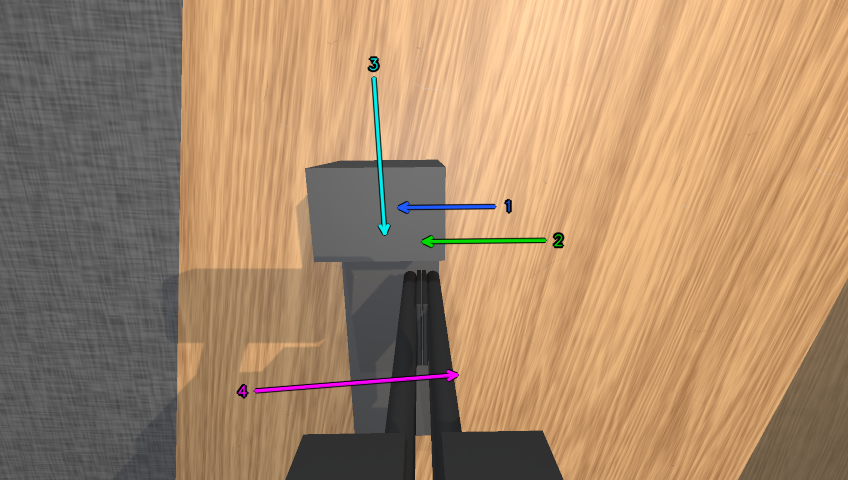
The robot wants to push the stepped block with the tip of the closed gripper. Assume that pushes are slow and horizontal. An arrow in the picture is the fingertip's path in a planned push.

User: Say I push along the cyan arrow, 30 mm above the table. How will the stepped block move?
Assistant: It slides along with almost no turn.
